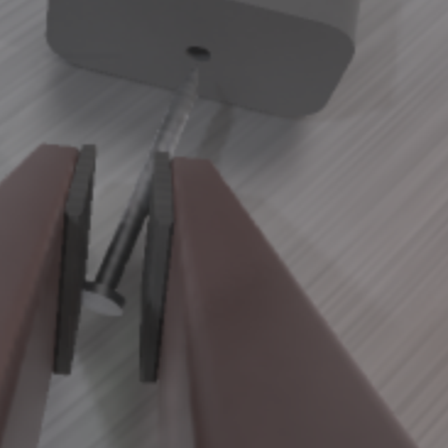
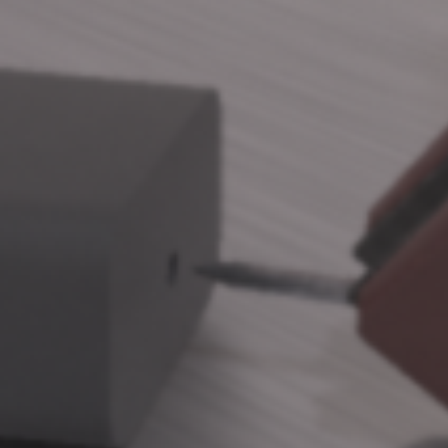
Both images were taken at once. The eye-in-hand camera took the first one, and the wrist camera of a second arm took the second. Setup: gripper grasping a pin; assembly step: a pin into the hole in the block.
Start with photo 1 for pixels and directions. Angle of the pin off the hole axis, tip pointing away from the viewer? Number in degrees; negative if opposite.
1.9
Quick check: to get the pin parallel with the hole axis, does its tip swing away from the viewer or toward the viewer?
Toward
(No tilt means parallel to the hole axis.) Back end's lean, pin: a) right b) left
b
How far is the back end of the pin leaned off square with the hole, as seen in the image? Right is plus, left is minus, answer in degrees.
-8.6°
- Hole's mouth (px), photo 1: [198, 54]
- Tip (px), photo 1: [197, 66]
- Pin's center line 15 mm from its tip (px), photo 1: [146, 187]
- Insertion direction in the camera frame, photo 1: [0.20, -0.81, 0.55]
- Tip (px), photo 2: [193, 268]
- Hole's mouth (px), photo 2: [172, 269]
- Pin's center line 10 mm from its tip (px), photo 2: [319, 286]
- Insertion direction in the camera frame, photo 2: [-0.99, -0.09, 0.06]
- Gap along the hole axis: 1.6 mm
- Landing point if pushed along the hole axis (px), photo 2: [173, 266]
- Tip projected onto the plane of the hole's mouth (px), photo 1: [200, 53]
